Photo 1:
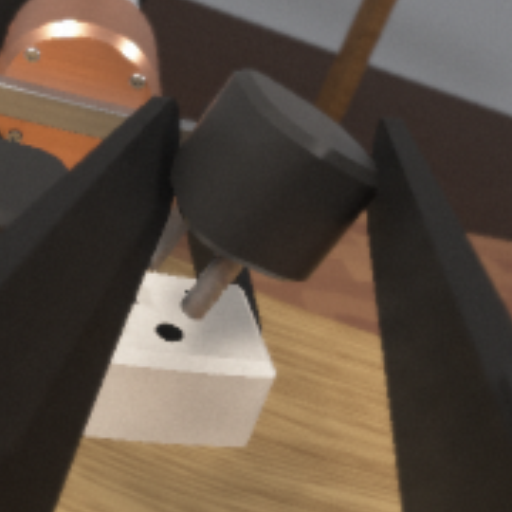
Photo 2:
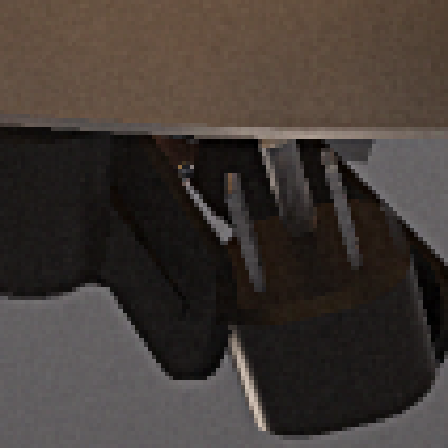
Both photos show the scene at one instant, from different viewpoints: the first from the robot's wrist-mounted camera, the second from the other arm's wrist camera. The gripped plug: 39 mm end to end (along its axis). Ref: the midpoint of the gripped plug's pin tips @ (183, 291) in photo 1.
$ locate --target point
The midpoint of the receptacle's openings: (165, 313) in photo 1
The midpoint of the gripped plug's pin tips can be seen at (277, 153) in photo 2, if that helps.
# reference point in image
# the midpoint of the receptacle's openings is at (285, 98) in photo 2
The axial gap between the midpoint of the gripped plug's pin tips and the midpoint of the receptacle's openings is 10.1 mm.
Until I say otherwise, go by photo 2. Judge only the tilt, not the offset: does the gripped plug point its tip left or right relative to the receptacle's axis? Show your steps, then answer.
Tip at (277, 153)
30 mm back along its center line: (329, 332)
If it were straight, that would be at (261, 342)
The difference has a component of 66.3 px right
At about 7.13 px/mm, that's 66.3 / 7.13 = 9.3 mm
Its tail end leans asin(9.3 / 30) = 18° that way, so its tip points left
Answer: Left
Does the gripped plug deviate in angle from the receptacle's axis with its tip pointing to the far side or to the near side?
Near side
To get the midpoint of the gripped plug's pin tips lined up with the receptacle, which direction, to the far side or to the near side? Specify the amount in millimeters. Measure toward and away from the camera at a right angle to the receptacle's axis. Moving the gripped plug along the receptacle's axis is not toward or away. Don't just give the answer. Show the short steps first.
Photo 2: tip at (277, 153), receptacle at (285, 98)
Photo 1: tip at (183, 291), receptacle at (165, 313)
Let g be the gap along the axis, d the offset away from photo 2's camera, and s the offset to the right in photo 2
s ≈ -0.5 mm
In photo 2 it looks 7.4 mm out along the axis: 0.94 g - 0.34 d = 7.4
In photo 1 it looks 2.1 mm across the axis (right is positive): 0.41 d + 0.91 s = 2.1
Solving: g = 10.1 mm, d = 6.2 mm
Answer: Near side, 6.2 mm
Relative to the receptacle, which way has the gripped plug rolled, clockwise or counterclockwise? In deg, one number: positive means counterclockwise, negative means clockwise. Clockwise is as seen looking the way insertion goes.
3
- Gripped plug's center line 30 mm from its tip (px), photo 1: (282, 161)
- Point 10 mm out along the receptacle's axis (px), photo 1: (177, 271)
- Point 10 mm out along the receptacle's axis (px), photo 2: (280, 172)
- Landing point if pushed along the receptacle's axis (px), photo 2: (283, 81)
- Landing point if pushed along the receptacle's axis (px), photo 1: (171, 333)
